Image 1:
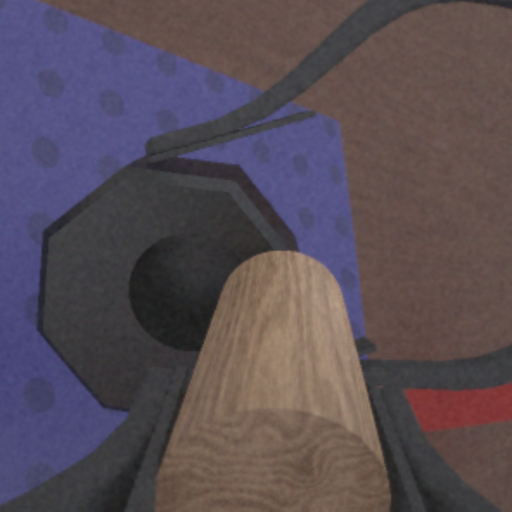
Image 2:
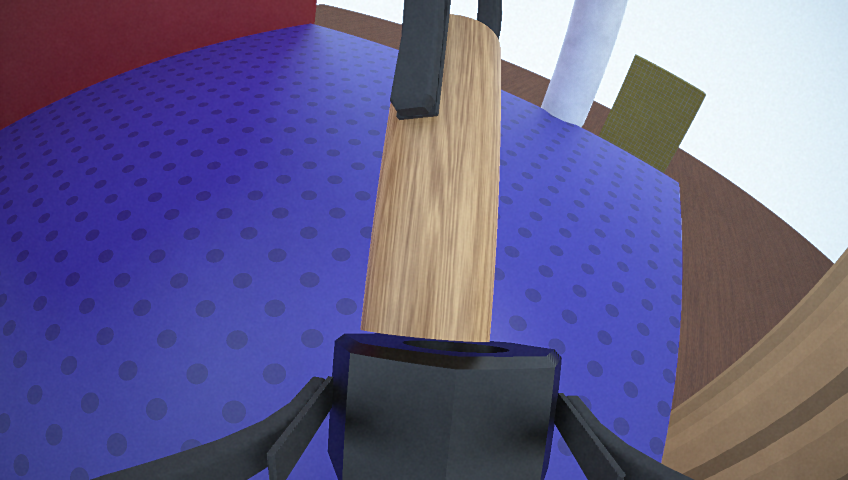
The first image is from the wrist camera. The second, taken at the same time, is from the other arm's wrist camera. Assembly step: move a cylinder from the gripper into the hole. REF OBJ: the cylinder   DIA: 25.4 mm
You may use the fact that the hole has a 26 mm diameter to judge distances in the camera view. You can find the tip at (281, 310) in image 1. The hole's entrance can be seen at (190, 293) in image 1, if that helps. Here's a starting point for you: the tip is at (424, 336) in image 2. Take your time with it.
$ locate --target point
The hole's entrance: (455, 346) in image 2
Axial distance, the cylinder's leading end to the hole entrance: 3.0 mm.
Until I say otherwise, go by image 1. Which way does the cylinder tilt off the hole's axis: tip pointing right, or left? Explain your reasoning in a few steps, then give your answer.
Tip at (281, 310)
50 mm back along its center line: (276, 426)
If it were straight, that would be at (292, 426)
The difference has a component of 16.5 px left
At about 7.55 px/mm, that's 16.5 / 7.55 = 2.2 mm
Its tail end leans asin(2.2 / 50) = 3° that way, so its tip points right
So: right
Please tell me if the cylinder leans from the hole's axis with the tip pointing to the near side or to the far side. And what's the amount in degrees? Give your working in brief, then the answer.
If it were straight, the cylinder would be seen about 18° from end-on
It's seen about 19° from end-on
Its tail end leans 19 - 18 = 1° to the far side, so its tip points to the near side
So: 1° to the near side
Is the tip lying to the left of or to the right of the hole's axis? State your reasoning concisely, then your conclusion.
Tip at (281, 310), hole at (190, 293)
Gap along the axis ≈ 3.0 mm
Pushed straight in, it lands at (280, 306)
Its miss has a component of 91.6 px right
Scale that way ≈ 4.85 px/mm
Offset = 91.6 / 4.85 = 18.9 mm
So: right
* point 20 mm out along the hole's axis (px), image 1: (179, 326)
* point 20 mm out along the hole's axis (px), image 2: (462, 264)
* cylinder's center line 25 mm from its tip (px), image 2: (436, 214)
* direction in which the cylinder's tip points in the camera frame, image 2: [-0.09, 0.97, -0.21]
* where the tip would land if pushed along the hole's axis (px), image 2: (423, 351)
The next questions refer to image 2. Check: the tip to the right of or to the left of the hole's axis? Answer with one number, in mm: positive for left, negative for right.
+6.9
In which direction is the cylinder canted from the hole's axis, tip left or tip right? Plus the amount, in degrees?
0°
